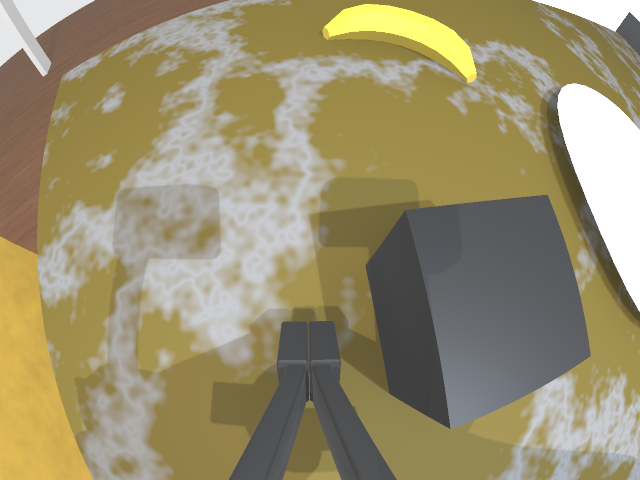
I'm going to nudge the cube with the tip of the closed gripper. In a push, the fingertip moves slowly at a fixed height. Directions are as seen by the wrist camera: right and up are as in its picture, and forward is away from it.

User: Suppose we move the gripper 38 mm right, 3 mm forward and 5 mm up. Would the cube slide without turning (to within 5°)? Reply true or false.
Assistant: true
